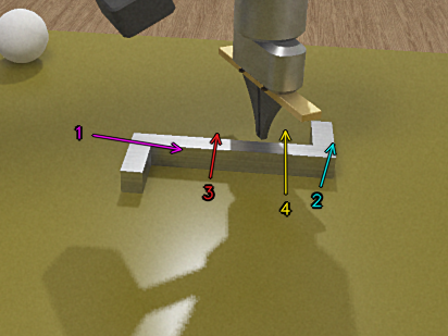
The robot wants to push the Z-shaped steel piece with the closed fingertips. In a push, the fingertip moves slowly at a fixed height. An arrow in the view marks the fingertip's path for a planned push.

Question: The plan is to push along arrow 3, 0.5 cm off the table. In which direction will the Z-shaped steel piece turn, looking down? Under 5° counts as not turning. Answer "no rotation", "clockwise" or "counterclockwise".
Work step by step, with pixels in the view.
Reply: The push goes from [210, 177] to [217, 134].
In the view, it goes mostly up.
The center of mass is at [231, 155].
The push's line passes left of the center of mass.
Pushing up, left of the center of mass, turns it clockwise.
Answer: clockwise
